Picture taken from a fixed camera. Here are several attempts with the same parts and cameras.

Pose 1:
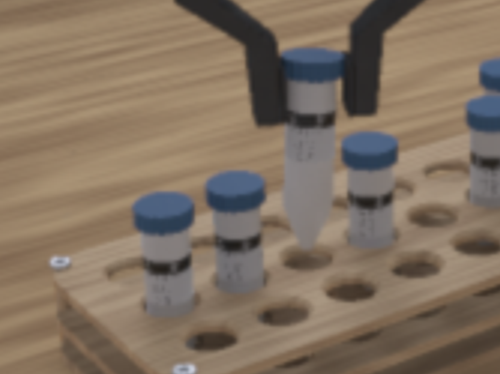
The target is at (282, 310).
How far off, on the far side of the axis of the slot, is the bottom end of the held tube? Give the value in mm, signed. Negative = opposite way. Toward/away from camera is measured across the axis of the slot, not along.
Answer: 1
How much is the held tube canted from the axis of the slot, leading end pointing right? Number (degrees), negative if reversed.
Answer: -4
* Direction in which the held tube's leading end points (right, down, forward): [-0.04, 0.96, 0.29]

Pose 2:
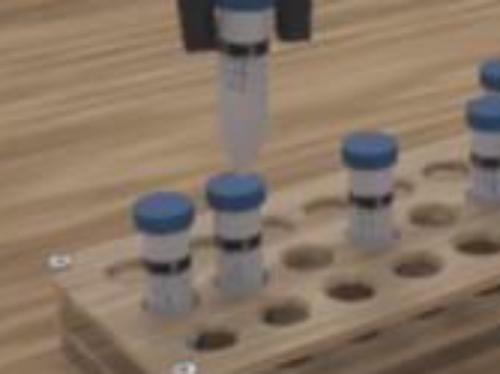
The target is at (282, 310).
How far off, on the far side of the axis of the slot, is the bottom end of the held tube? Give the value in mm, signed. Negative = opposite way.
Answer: 5
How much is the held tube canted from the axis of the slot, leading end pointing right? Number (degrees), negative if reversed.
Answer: -4
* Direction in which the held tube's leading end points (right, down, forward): [-0.04, 0.92, 0.38]

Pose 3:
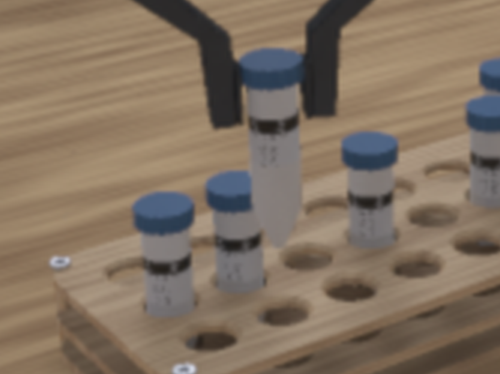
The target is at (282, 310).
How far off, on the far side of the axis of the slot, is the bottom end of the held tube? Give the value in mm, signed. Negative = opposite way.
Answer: 0
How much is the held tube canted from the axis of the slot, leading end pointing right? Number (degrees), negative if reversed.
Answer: 0
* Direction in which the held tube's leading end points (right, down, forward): [0.03, 0.92, 0.40]

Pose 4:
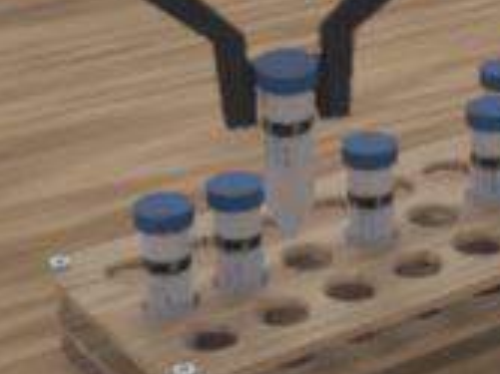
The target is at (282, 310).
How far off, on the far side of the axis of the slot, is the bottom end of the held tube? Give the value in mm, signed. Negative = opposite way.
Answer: 5
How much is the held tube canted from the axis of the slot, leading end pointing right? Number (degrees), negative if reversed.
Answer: -1
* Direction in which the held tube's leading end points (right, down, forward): [0.00, 0.86, 0.50]

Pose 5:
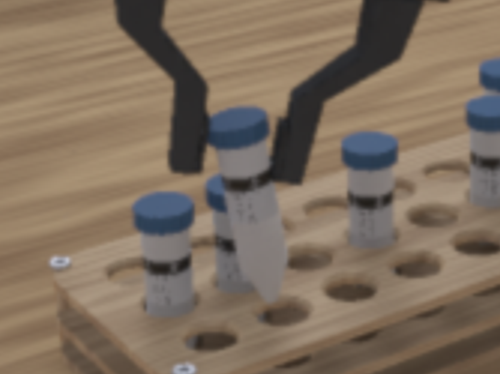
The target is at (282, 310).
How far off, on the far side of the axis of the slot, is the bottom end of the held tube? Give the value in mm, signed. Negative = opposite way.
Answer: -3
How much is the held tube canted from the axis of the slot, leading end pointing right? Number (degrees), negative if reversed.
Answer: 8
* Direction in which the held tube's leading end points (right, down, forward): [0.16, 0.92, 0.37]

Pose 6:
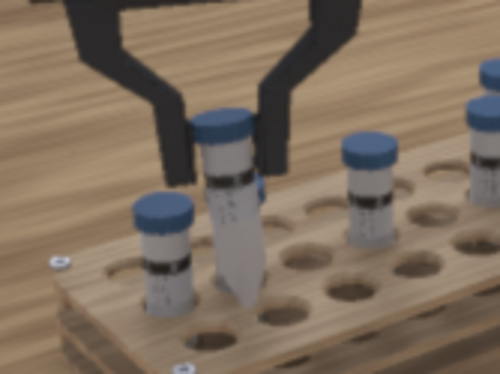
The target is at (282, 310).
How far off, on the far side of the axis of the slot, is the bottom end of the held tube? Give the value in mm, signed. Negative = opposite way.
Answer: -2
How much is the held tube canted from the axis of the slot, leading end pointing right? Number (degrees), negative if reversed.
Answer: 5
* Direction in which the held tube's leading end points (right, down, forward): [0.12, 0.95, 0.28]

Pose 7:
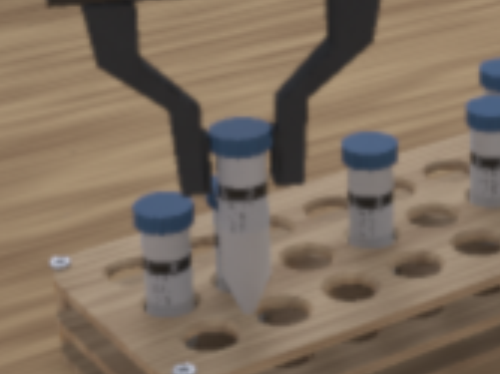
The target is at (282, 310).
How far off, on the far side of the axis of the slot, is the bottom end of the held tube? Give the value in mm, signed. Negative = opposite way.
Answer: -2
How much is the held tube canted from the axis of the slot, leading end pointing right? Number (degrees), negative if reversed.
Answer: 0
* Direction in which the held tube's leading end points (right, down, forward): [0.02, 0.93, 0.36]

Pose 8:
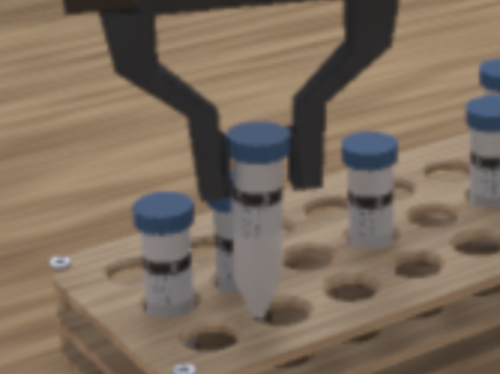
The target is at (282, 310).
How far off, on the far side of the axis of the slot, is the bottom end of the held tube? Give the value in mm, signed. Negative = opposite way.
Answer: -2
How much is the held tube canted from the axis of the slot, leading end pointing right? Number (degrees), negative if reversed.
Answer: -3
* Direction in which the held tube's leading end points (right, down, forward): [-0.02, 0.92, 0.39]
